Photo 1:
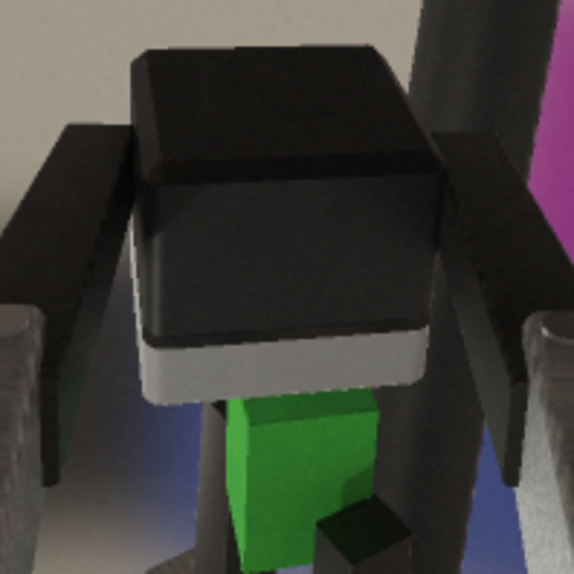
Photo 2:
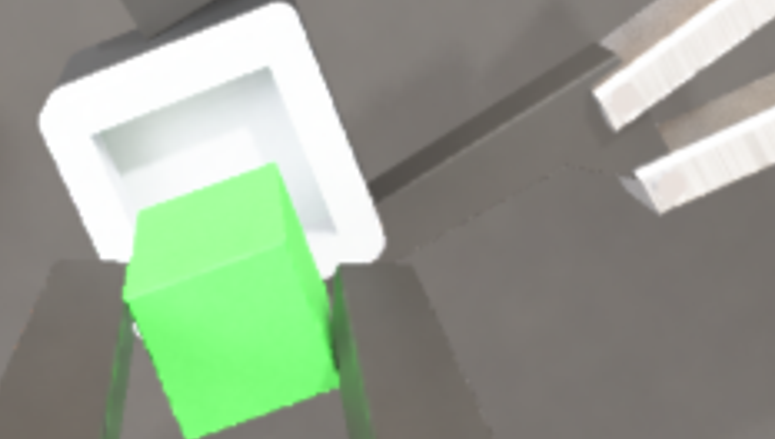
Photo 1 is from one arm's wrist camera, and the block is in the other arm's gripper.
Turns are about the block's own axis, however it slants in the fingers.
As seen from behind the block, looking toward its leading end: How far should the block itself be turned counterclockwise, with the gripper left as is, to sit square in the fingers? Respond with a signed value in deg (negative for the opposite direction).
-22.1
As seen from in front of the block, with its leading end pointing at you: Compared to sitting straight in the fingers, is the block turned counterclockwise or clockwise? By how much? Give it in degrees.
Clockwise, 22.1°
